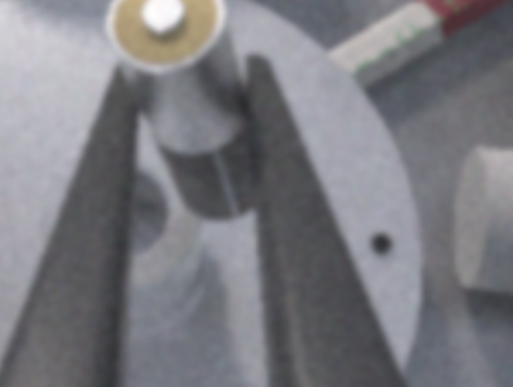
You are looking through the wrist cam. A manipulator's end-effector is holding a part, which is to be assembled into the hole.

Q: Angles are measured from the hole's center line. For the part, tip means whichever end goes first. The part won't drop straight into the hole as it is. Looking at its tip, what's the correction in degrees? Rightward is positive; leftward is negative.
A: -8°
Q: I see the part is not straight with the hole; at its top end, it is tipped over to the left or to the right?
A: It is tipped to the left.
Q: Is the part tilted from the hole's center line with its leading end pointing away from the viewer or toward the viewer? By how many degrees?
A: Toward, 4°
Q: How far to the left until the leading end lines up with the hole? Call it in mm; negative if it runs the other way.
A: 17.2
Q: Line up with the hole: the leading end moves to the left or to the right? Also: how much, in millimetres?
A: Left, 17.2 mm
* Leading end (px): (221, 181)
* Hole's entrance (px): (119, 210)
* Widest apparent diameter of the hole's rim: 98 px
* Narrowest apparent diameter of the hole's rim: 93 px
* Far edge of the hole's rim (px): (117, 164)
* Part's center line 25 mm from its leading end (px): (197, 111)
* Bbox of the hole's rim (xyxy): [71, 164, 168, 258]
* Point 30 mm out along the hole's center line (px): (105, 145)
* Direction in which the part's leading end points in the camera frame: [0.24, 0.48, 0.84]
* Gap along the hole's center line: 12.1 mm
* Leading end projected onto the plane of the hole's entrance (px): (219, 205)
